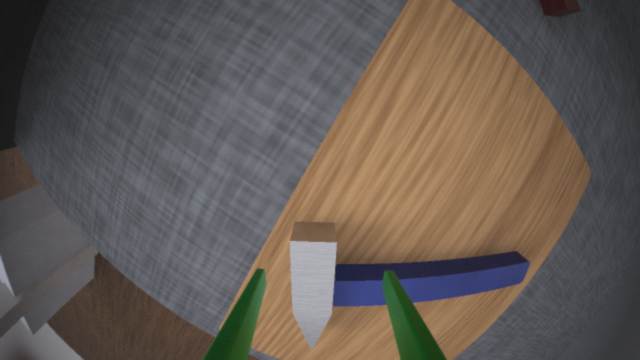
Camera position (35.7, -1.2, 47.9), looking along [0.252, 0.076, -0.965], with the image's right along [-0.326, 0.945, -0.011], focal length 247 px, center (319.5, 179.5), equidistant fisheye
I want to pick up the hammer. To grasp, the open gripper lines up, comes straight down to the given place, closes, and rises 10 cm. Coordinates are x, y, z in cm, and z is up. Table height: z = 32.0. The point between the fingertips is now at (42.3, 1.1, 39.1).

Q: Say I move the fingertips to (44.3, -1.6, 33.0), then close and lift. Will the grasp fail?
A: Yes.

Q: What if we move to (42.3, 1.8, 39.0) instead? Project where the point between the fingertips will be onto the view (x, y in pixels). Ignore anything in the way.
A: (338, 280)

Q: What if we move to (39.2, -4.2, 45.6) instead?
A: (98, 271)

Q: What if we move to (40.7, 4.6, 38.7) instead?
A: (405, 264)

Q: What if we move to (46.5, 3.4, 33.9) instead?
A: (334, 285)
